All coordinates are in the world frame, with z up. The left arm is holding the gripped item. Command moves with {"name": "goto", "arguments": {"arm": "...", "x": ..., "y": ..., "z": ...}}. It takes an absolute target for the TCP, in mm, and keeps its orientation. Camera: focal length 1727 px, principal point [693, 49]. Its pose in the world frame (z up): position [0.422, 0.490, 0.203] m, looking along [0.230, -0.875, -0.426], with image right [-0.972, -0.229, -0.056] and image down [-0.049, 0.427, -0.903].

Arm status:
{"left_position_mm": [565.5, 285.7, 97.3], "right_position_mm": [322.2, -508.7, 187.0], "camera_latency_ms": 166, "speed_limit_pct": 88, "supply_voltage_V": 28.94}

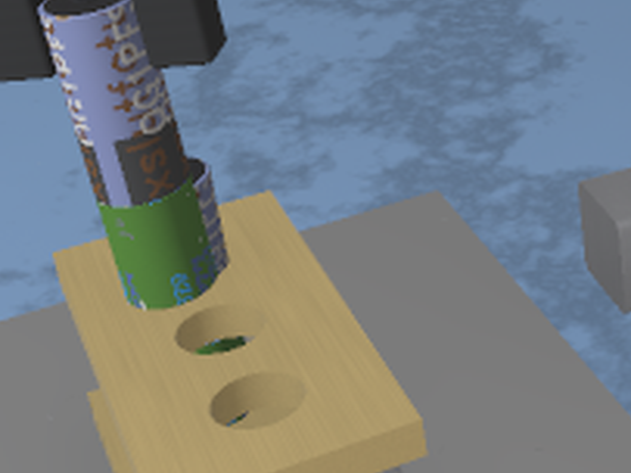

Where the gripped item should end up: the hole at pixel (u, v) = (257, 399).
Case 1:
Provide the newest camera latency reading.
166 ms
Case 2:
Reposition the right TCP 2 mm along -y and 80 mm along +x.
{"name": "goto", "arguments": {"arm": "right", "x": 402.2, "y": -510.7, "z": 187.0}}
